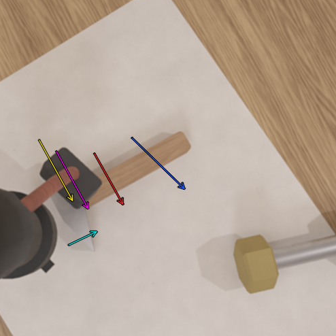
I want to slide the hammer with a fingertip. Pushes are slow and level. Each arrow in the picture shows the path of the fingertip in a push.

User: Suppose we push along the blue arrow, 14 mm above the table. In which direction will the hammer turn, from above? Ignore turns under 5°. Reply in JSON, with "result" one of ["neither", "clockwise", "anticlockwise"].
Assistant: {"result": "clockwise"}
